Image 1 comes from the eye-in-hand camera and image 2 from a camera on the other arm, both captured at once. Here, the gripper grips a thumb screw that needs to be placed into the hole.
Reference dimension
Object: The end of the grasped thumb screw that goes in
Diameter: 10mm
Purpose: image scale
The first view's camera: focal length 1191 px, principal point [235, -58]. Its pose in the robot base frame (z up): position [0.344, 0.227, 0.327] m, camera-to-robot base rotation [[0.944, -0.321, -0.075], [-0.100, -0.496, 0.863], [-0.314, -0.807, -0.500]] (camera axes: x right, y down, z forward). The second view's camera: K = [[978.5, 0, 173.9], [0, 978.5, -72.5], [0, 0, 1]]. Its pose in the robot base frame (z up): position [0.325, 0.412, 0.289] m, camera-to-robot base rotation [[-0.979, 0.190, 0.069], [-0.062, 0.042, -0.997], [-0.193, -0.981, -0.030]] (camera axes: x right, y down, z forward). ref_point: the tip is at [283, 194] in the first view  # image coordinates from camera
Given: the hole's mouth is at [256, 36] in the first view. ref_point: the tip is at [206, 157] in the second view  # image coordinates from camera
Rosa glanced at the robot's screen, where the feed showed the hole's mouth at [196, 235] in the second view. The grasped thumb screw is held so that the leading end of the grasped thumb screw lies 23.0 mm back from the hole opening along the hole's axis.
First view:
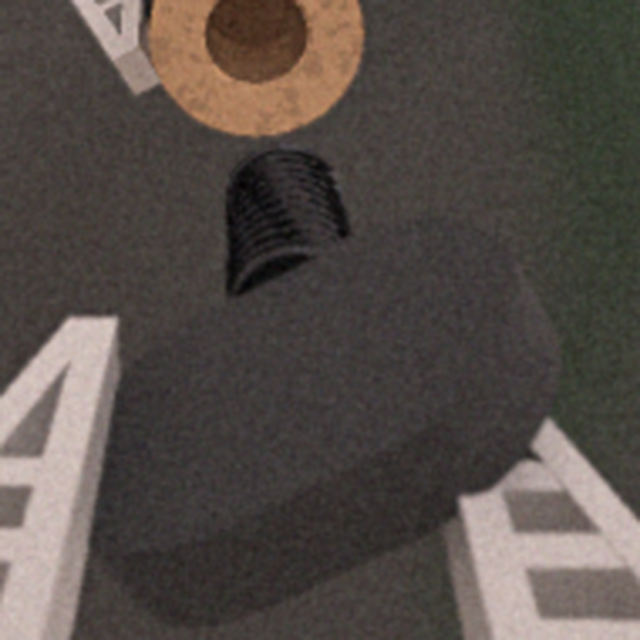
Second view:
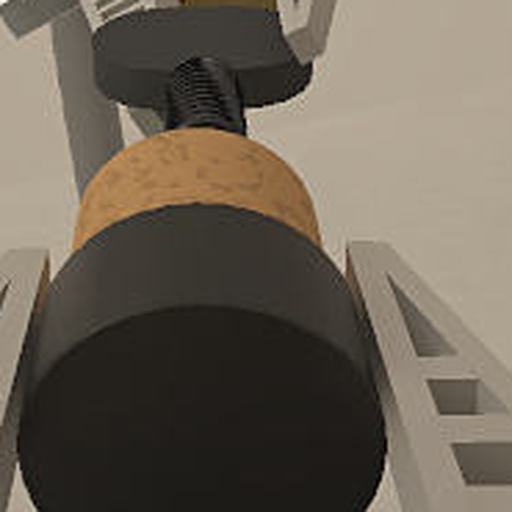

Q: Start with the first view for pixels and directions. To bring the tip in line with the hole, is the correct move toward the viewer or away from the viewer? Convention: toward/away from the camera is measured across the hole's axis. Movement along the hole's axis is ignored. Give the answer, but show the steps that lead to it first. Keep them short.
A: The first view: tip at [283, 194], hole at [256, 36]
The second view: tip at [206, 157], hole at [196, 235]
Let g be the gap along the axis, d the offset away from the first view's camera, and s the offset to the right in the first view
s ≈ 1.2 mm
In the first view it looks 13.3 mm out along the axis: 0.33 g + 0.94 d - 0.01 s = 13.3
In the second view it looks 8.5 mm out along the axis: 0.58 g - 0.74 d - 0.33 s = 8.5
Solving: g = 23.1 mm, d = 6.1 mm
Final answer: toward

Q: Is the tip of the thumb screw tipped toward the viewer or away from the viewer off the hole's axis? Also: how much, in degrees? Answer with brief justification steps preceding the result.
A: If it were straight, the thumb screw would be seen about 27° from end-on
It's seen about 28° from end-on
Its rear end leans 28 - 27 = 1° away from the viewer, so its tip points toward the viewer
Final answer: toward, 1°

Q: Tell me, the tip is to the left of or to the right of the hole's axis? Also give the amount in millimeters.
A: right, 1.2 mm
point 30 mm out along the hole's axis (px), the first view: [266, 165]
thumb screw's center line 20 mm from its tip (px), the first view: [299, 334]
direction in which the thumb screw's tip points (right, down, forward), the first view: [-0.01, -0.27, 0.96]
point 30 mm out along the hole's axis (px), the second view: [192, 81]
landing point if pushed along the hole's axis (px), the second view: [213, 291]
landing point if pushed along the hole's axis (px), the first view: [273, 91]

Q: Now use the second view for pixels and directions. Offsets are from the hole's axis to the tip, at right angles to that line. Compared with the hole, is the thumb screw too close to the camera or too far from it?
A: Too far

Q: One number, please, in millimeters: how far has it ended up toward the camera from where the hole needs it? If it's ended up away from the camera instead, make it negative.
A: -6.1 mm
